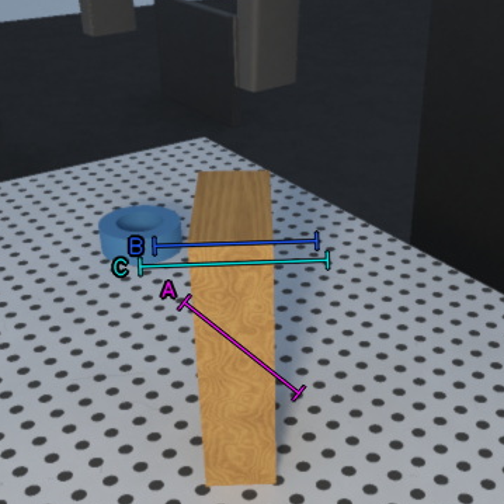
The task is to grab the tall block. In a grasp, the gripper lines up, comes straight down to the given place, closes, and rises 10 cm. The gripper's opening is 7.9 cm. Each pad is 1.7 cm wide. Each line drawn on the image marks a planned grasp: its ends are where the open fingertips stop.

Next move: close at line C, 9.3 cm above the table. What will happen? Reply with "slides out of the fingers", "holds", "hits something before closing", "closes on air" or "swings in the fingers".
holds
